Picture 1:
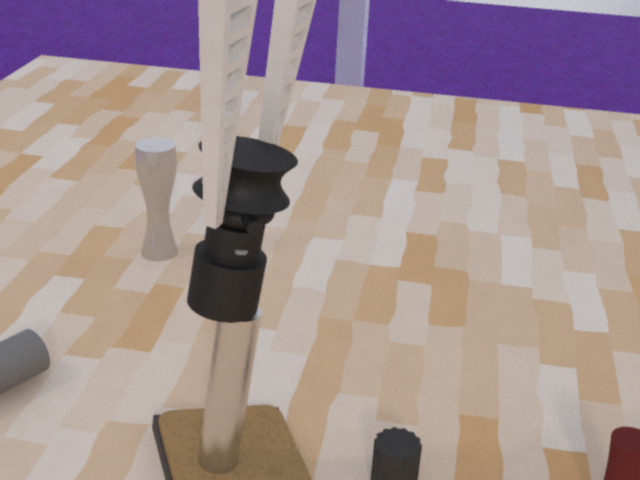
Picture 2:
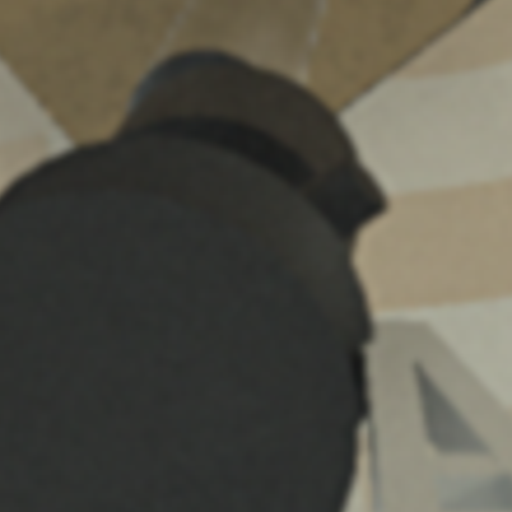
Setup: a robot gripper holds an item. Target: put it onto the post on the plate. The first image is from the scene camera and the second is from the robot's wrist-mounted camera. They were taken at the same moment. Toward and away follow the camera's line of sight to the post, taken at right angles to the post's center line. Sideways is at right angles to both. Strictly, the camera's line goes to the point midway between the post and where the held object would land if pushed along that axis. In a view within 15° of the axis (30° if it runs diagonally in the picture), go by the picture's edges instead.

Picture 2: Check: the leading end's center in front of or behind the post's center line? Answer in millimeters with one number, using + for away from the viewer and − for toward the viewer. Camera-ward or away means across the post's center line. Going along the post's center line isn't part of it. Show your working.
Picture 2: leading end at (235, 191), post at (206, 128)
Picture 1: leading end at (222, 305), post at (239, 310)
Let g be the gap along the axis, d the offset away from picture 2's camera, and s the offset to the right in picture 2
s ≈ 4.6 mm
In picture 2 it looks 4.3 mm out along the axis: 0.29 g + 0.96 d - 0.04 s = 4.3
In picture 1 it looks 0.9 mm out along the axis: 0.86 g + 0.33 d - 0.38 s = 0.9
Solving: g = 1.5 mm, d = 4.2 mm
Final answer: 4.2

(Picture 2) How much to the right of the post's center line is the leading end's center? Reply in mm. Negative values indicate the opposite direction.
4.6

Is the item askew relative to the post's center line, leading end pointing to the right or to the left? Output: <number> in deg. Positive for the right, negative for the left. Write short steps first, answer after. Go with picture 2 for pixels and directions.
Leading end at (235, 191)
50 mm back along its center line: (133, 395)
If it were straight, that would be at (162, 407)
The difference has a component of 31.2 px to the left
At about 14.69 px/mm, that's 31.2 / 14.69 = 2.1 mm
Its tail end leans asin(2.1 / 50) = 2° that way, so its leading end points to the right
Final answer: 2

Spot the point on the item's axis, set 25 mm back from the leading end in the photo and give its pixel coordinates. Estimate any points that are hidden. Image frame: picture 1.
(233, 239)

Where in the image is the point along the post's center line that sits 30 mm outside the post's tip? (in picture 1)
(251, 231)

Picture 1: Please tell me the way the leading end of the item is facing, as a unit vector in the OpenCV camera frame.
[-0.19, 0.90, 0.39]

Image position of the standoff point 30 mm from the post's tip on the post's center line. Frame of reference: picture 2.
(162, 230)

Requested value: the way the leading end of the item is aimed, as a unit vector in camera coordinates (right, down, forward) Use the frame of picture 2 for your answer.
[0.11, -0.32, 0.94]

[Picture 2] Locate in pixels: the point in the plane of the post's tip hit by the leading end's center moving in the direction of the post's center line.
(236, 187)

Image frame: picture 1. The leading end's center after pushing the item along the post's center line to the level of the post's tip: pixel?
(221, 308)
